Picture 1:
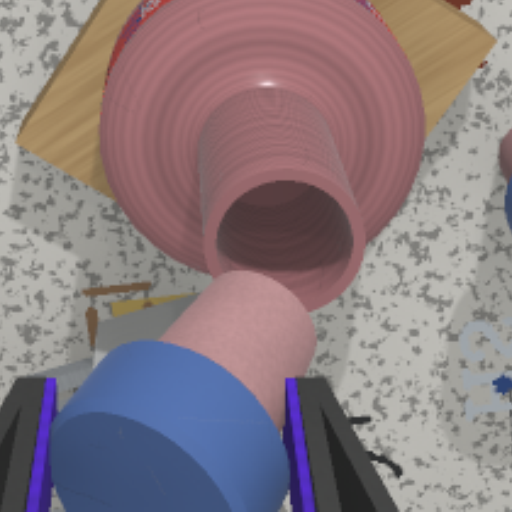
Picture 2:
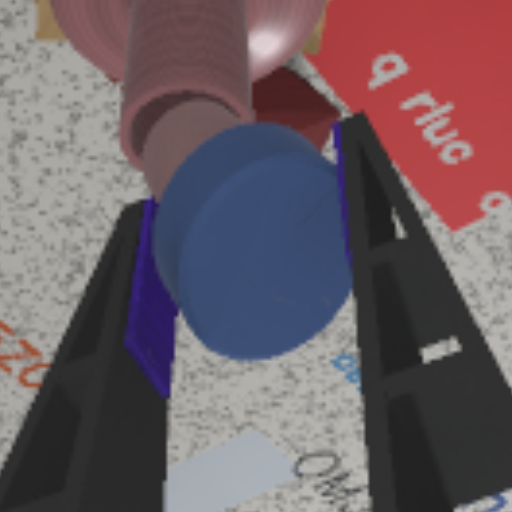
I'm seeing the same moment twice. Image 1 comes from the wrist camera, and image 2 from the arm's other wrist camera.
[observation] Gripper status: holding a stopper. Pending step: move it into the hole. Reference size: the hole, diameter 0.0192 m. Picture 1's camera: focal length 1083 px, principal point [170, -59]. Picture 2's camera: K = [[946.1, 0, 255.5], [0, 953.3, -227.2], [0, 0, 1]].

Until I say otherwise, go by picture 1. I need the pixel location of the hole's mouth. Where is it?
[284, 243]

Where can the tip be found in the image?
[259, 323]

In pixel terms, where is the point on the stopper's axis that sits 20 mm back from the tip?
[189, 430]

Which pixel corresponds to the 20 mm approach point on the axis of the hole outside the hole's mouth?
[301, 324]

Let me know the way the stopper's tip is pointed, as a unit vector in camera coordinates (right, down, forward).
[0.47, -0.34, 0.81]

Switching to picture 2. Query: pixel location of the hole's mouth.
[186, 134]

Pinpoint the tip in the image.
[192, 152]

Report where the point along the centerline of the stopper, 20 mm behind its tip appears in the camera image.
[243, 215]

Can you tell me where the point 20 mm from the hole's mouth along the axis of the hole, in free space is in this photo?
[184, 240]

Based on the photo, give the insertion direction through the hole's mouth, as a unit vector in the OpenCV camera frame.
[-0.05, -0.43, 0.90]

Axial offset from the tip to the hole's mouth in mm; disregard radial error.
10.4 mm

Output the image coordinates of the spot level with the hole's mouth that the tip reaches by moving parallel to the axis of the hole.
[192, 101]

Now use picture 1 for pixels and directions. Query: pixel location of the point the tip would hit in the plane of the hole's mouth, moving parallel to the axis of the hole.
[253, 281]

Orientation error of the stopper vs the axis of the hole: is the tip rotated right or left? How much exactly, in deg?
29° right

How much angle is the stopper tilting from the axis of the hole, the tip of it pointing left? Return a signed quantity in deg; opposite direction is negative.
-29

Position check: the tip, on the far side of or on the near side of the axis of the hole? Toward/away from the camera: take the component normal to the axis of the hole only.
Far side

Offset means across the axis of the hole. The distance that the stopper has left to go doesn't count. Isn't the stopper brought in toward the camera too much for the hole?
No

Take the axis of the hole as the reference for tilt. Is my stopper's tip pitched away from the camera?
No.

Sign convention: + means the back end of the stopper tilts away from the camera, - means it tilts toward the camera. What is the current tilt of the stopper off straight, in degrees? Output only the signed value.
+4

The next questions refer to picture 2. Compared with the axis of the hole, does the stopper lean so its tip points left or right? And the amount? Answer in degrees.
20° left

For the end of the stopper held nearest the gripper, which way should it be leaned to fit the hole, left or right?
left
